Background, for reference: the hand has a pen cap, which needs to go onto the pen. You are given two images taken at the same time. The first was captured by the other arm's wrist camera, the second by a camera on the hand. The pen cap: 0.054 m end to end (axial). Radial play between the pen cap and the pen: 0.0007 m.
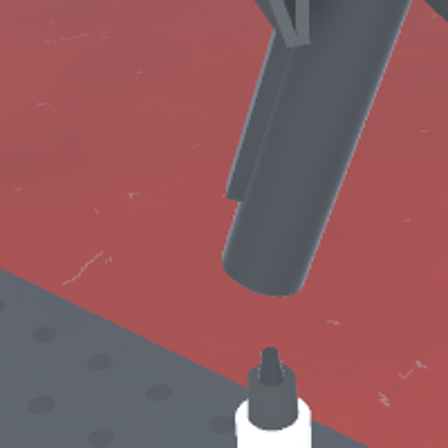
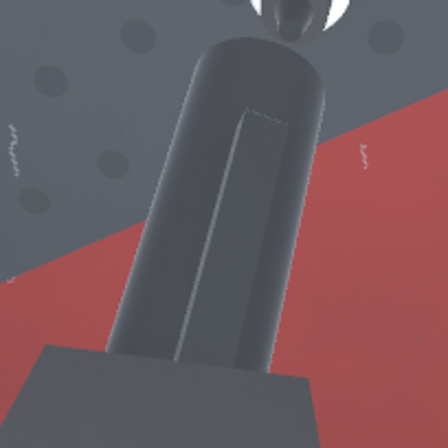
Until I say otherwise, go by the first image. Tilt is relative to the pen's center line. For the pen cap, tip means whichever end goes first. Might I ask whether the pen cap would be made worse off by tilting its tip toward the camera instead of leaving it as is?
Yes

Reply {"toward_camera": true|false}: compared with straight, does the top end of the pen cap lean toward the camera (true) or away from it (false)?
{"toward_camera": false}

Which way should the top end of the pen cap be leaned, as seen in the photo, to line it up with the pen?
Left

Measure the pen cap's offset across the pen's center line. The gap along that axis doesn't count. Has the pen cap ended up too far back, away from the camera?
No
